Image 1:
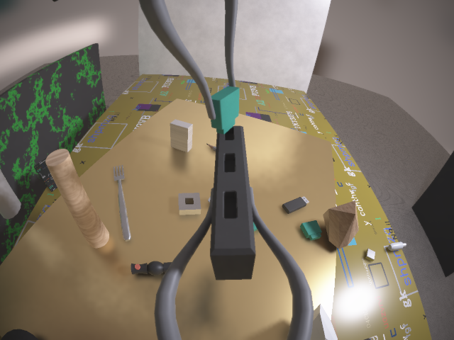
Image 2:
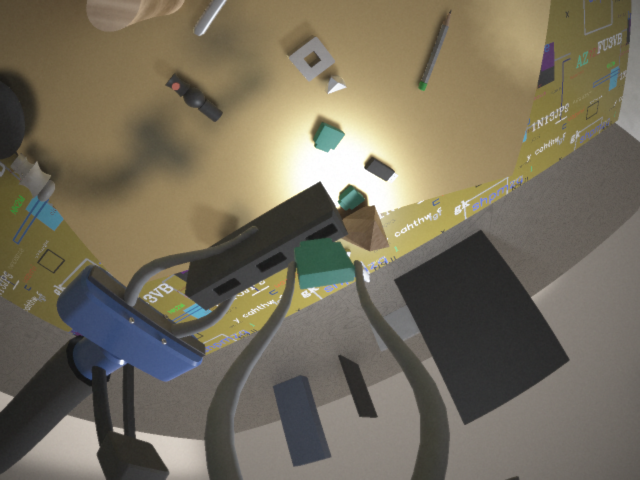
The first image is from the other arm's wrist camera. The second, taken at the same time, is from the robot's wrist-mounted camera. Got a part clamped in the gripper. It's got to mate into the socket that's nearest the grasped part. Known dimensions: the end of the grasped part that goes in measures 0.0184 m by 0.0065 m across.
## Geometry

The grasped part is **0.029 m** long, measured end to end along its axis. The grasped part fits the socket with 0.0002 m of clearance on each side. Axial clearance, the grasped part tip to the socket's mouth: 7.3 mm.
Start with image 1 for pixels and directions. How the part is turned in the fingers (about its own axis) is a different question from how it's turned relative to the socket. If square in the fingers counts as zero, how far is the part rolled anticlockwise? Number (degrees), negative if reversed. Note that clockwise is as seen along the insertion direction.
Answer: -2

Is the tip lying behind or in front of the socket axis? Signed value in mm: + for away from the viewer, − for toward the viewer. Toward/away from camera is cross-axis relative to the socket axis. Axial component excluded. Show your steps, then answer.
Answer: Image 1: tip at [226, 128], socket at [229, 133]
Image 2: tip at [315, 243], socket at [321, 234]
Let g be the gap along the axis, d the offset away from image 1's camera, and s the offset to the right in image 1
s ≈ -2.1 mm
In image 1 it looks 3.7 mm out along the axis: 0.84 g + 0.54 d = 3.7
In image 2 it looks -4.9 mm across the axis (right is positive): 0.97 d + 0.26 s = -4.9
Solving: g = 7.3 mm, d = -4.5 mm
Final answer: -4.5

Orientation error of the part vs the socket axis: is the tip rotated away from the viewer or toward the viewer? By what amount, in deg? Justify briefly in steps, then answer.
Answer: If it were straight, the part would be seen about 59° from end-on
It's seen about 61° from end-on
Its back end leans 61 - 59 = 2° away from the viewer, so its tip points toward the viewer
Final answer: 2° toward

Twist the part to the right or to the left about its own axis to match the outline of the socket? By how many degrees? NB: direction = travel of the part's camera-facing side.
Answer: 29° right
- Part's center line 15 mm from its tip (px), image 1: [225, 110]
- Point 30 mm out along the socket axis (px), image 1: [227, 98]
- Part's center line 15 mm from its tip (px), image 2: [321, 260]
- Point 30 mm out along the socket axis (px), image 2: [332, 269]
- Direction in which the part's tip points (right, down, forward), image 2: [-0.23, -0.59, 0.77]
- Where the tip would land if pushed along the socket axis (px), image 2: [313, 236]
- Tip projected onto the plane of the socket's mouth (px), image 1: [226, 136]

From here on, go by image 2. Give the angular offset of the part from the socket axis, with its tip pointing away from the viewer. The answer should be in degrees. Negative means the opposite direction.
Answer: 1
